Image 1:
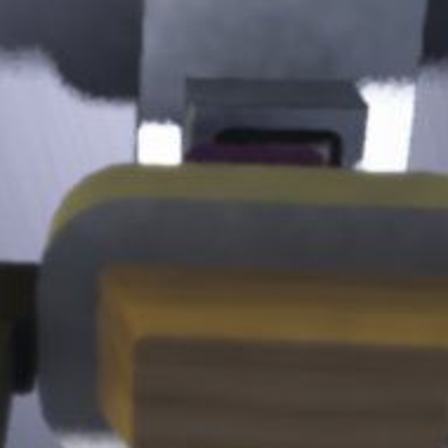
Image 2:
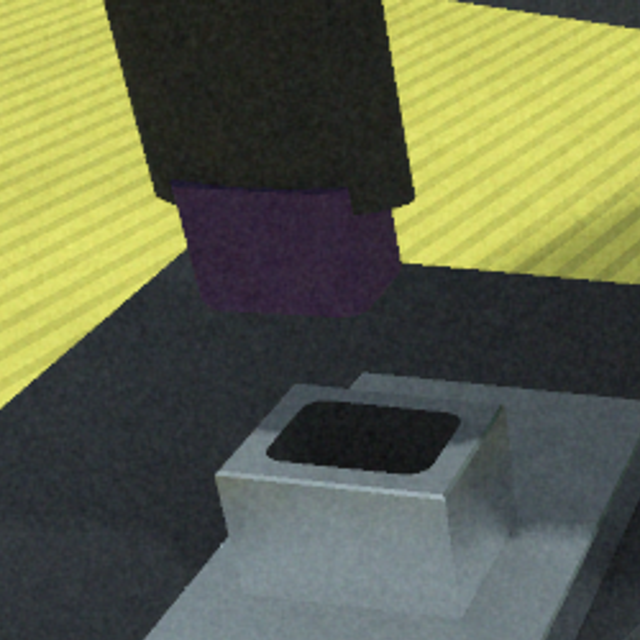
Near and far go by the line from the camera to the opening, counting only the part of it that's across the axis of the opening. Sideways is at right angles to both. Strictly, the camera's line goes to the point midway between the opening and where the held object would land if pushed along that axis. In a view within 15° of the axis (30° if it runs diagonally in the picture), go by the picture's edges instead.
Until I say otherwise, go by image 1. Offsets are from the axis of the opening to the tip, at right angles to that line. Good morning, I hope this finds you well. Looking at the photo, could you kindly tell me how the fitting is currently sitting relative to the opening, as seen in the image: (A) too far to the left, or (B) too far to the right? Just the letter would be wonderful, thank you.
A
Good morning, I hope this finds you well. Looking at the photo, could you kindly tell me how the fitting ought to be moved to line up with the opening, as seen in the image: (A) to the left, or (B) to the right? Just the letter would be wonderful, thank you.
B
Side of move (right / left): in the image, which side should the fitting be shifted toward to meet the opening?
Right
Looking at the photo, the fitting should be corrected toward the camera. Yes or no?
No
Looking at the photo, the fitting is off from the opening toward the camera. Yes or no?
Yes
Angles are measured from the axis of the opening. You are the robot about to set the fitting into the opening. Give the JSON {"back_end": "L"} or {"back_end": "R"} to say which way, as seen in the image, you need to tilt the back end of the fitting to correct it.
{"back_end": "R"}
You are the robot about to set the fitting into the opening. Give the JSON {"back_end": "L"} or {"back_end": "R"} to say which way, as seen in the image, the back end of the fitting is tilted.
{"back_end": "L"}
